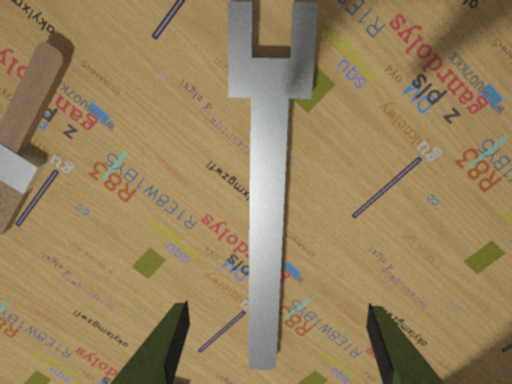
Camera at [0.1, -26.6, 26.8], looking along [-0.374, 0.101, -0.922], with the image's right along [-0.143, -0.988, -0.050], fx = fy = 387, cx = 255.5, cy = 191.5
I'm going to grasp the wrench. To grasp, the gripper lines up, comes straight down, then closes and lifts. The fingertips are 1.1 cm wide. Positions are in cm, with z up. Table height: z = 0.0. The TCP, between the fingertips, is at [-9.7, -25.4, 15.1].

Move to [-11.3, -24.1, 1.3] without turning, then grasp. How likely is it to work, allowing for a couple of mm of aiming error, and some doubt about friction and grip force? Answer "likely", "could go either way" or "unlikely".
could go either way

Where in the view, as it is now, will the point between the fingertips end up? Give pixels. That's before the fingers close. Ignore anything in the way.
[262, 203]

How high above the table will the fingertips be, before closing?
1.3 cm

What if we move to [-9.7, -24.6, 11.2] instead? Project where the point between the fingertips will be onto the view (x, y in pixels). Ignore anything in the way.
[261, 258]

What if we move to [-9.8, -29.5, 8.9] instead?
[357, 226]

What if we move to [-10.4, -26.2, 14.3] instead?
[299, 310]

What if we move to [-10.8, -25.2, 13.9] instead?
[275, 314]

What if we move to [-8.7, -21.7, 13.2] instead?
[186, 270]

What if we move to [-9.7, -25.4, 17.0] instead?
[277, 350]

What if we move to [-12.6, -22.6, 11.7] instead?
[228, 318]
